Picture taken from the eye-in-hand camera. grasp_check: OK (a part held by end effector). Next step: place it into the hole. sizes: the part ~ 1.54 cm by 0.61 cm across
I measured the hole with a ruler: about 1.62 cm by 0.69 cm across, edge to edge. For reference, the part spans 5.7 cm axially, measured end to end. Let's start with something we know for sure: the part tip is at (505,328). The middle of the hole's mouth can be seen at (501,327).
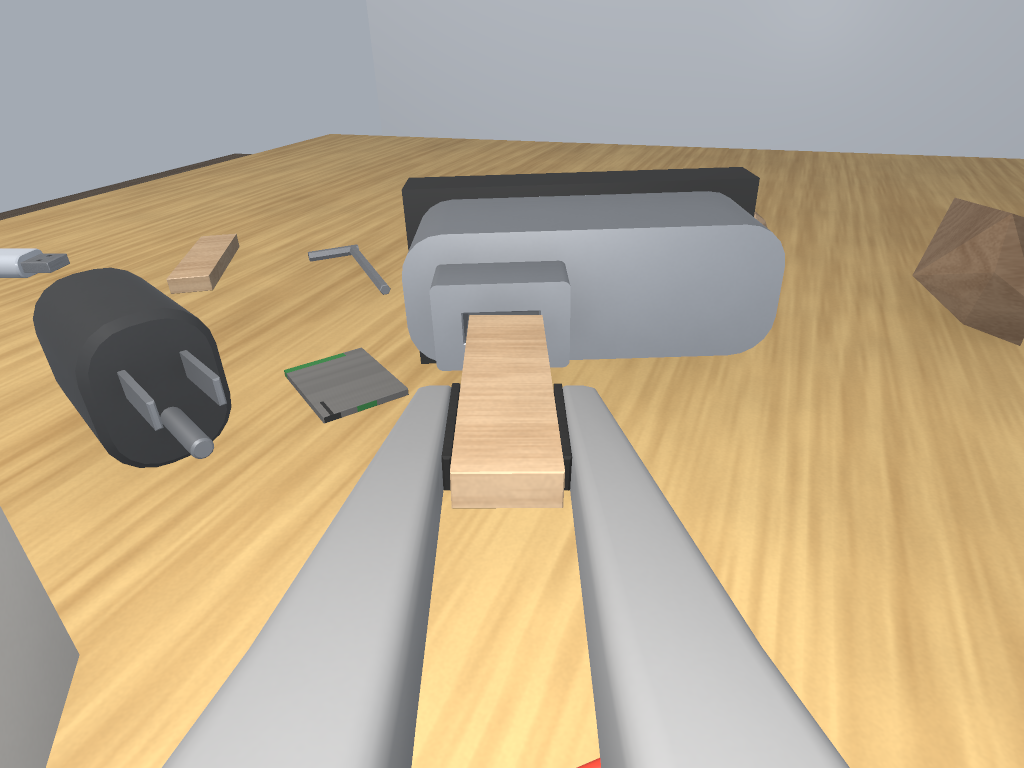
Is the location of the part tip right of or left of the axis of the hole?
right
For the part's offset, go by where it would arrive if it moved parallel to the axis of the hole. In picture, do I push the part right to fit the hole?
No
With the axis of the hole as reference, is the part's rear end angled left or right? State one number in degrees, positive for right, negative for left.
0.2
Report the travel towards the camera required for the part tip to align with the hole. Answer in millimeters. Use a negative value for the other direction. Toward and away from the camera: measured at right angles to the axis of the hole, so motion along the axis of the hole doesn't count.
0
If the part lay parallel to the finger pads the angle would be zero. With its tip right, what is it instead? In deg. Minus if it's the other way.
-0.3
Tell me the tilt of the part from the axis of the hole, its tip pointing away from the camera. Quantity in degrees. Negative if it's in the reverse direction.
1.9
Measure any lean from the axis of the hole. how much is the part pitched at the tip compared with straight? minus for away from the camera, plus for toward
-1.9°
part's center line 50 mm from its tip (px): (507,461)
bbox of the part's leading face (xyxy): [469, 314, 542, 341]
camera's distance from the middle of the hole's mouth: 14.0 cm
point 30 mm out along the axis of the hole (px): (500,399)
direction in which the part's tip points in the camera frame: [-0.01, -0.46, 0.89]
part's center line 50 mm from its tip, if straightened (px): (506,470)
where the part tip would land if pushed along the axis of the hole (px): (505,327)
